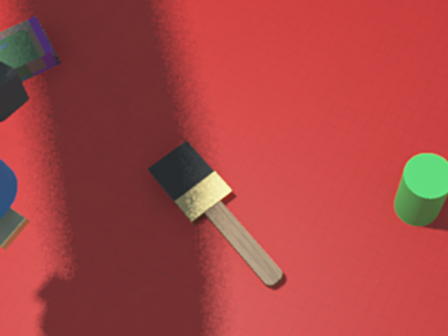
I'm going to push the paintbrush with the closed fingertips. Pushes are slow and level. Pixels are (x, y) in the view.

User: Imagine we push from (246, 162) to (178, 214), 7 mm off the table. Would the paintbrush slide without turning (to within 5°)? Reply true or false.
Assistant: false
